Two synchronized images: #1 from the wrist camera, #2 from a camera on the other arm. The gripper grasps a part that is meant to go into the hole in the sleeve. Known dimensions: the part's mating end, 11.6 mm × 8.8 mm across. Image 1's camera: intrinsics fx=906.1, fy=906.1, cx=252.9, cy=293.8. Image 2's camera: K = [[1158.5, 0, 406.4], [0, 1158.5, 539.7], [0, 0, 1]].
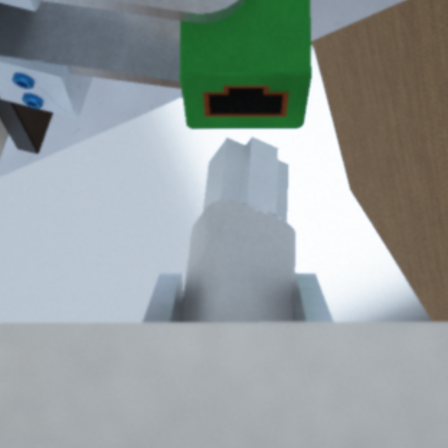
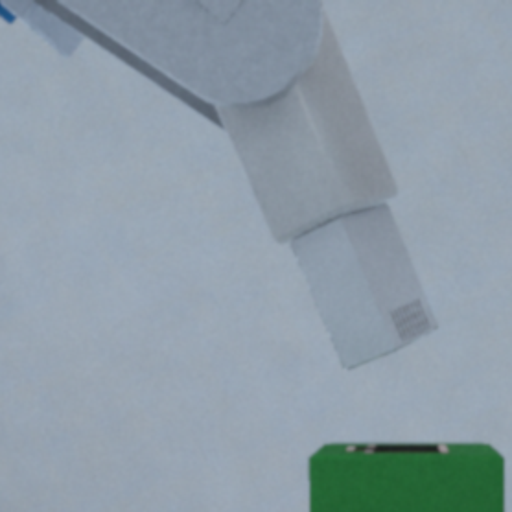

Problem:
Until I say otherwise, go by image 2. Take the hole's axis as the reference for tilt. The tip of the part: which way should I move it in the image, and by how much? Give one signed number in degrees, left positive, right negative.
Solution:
22.9°

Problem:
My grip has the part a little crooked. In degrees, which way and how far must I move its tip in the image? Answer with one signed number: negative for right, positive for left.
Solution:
22.9°

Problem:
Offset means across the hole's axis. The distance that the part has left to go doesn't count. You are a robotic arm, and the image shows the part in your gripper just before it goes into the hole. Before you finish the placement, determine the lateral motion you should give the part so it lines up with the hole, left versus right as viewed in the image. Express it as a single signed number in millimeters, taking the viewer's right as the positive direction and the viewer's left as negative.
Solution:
+1 mm

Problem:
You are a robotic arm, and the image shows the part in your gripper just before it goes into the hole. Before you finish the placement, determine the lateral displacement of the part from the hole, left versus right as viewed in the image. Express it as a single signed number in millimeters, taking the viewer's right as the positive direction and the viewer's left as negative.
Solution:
-1 mm

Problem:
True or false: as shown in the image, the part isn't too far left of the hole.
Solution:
False

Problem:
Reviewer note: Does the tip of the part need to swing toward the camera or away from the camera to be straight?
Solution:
The tip needs to swing 3.7° toward the camera.
